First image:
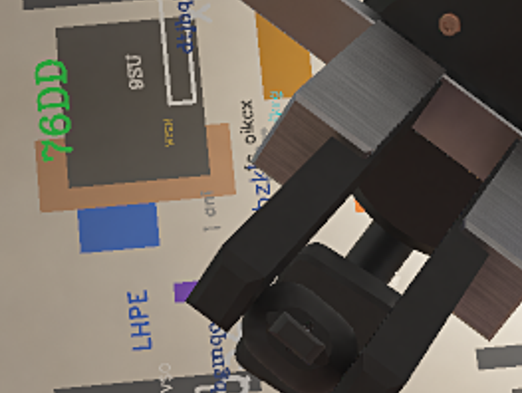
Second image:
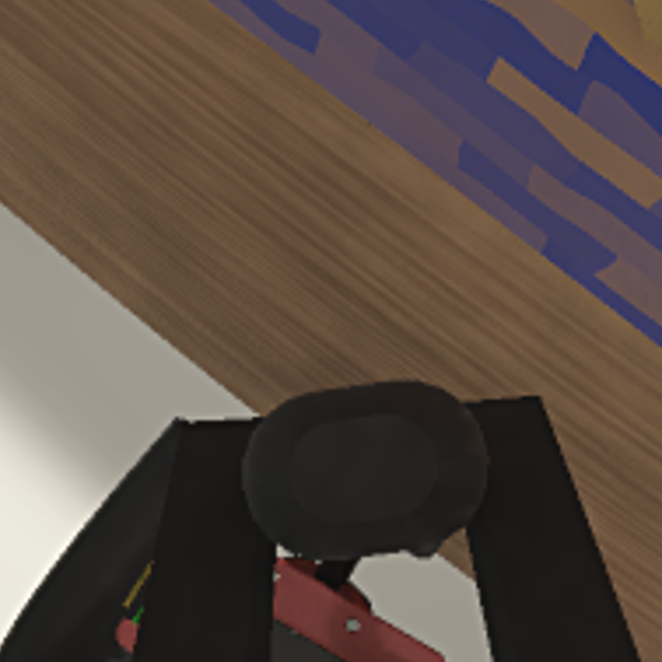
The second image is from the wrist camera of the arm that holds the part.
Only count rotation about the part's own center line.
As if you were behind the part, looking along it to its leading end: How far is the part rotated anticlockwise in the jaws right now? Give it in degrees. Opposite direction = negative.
4
